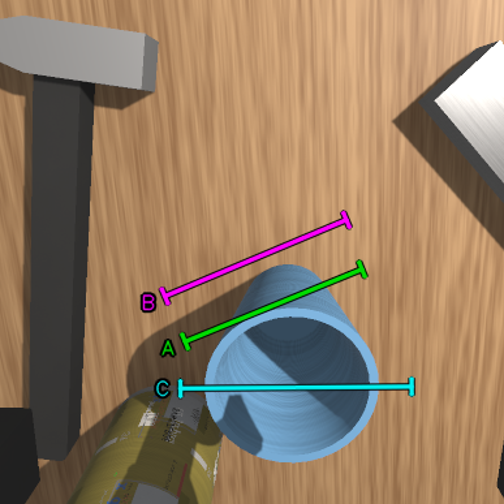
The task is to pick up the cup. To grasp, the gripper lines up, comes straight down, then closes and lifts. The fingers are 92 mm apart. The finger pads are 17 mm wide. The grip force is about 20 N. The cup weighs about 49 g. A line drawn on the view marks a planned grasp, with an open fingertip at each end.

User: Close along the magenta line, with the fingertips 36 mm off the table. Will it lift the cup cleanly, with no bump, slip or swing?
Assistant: No
